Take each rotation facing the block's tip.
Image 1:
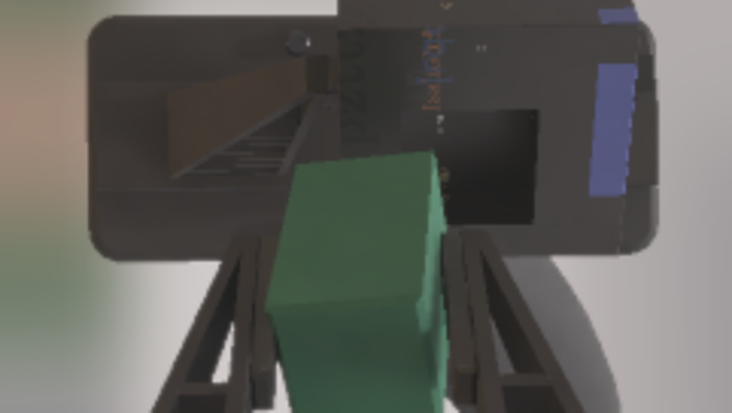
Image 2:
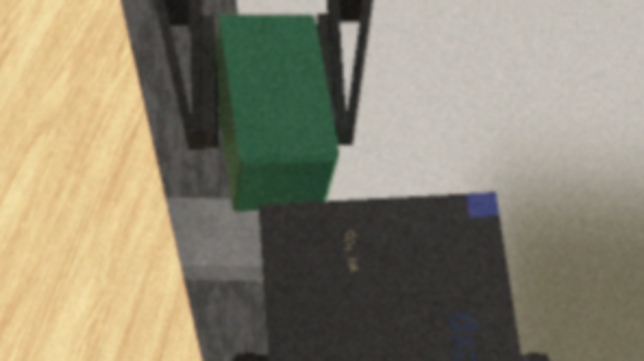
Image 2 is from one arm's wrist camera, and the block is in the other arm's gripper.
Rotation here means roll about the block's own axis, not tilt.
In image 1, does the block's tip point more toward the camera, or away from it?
away
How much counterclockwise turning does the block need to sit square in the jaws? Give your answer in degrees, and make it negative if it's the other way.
8
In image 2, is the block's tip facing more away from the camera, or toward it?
toward
